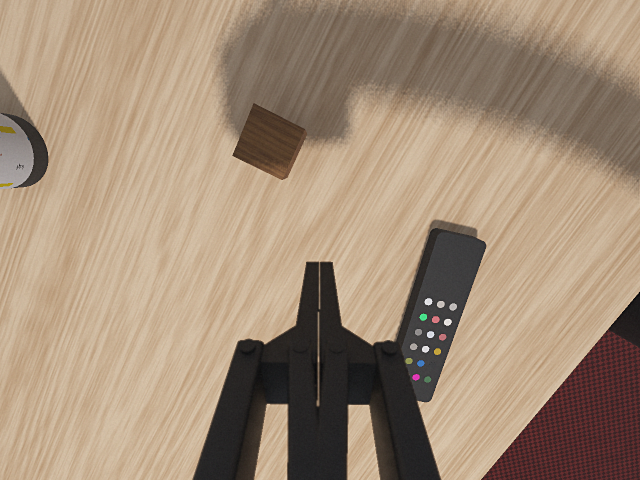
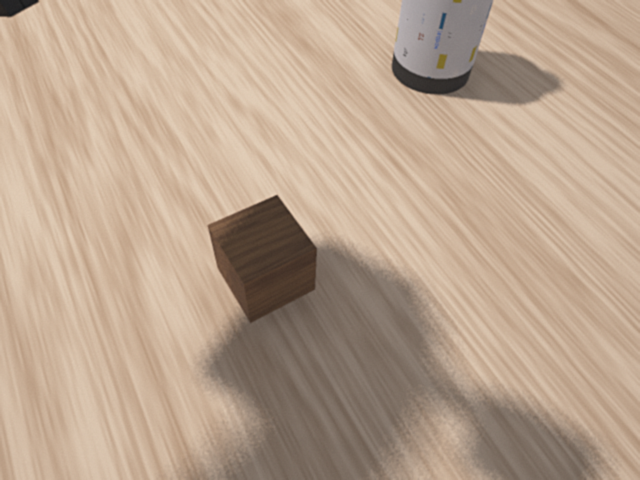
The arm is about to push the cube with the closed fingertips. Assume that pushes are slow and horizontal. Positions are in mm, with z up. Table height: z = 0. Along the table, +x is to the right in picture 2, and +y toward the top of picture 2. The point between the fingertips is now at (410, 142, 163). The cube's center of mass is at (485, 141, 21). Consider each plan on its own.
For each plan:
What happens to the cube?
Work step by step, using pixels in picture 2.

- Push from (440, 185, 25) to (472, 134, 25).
Center of mass: (263, 258)
Path: (191, 191) to (237, 265)
Looking along the push, its line passes 15 mm right of the center of mass.
Pushing on the right turns it counterclockwise.
Answer: It slides, and turns counterclockwise by about 40° (seen from above).

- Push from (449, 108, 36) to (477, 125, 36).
Center of mass: (263, 258)
Path: (183, 297) to (244, 268)
Looking along the push, its line passes 9 mm right of the center of mass.
Pushing on the right turns it counterclockwise.
Answer: It slides, and turns counterclockwise by about 20° (seen from above).

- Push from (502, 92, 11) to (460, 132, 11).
Center of mass: (263, 258)
Path: (292, 351) to (218, 281)
Looking along the push, its line passes 24 mm left of the center of mass.
Pushing on the left turns it clockwise.
Answer: It slides, and turns clockwise by about 60° (seen from above).
